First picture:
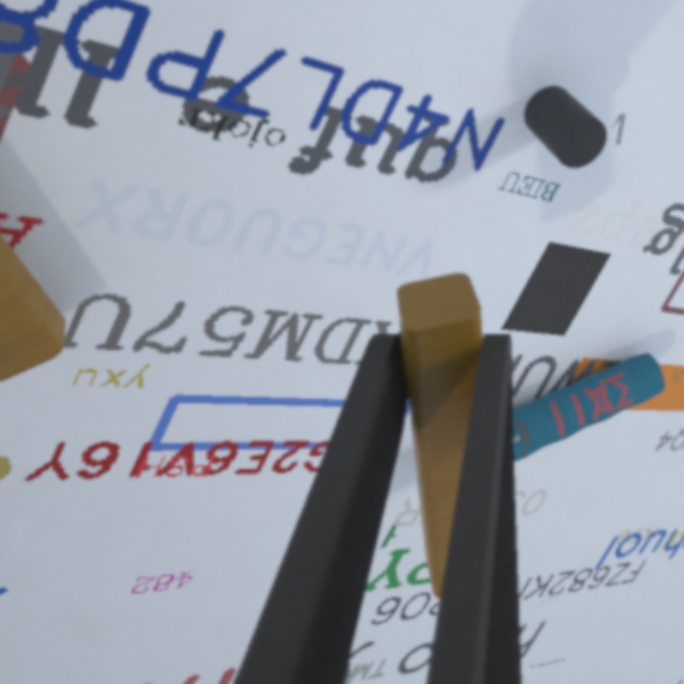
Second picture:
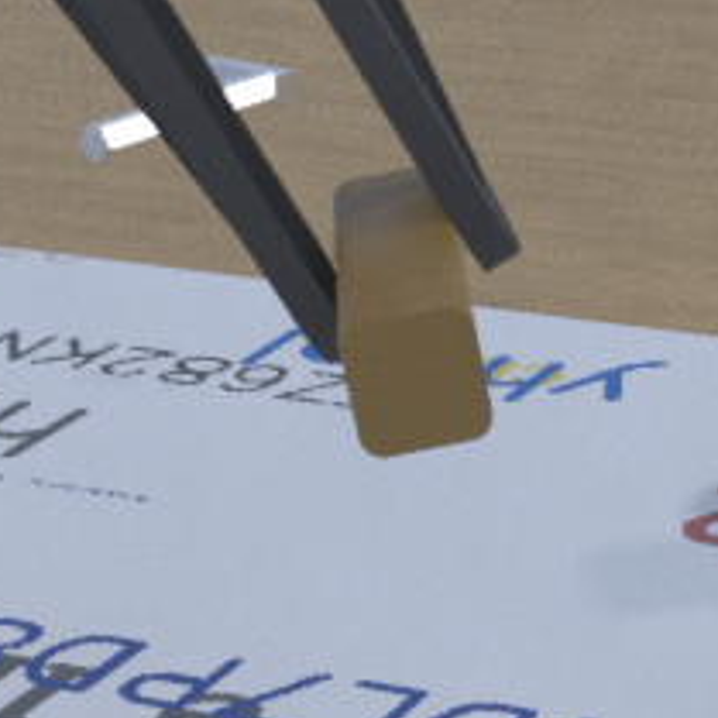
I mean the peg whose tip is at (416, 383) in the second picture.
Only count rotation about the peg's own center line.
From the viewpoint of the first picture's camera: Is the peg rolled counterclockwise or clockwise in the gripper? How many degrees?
counterclockwise, 20 degrees
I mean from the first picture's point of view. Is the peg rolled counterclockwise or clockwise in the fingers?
counterclockwise
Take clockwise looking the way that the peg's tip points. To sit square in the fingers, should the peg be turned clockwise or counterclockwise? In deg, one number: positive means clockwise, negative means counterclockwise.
20
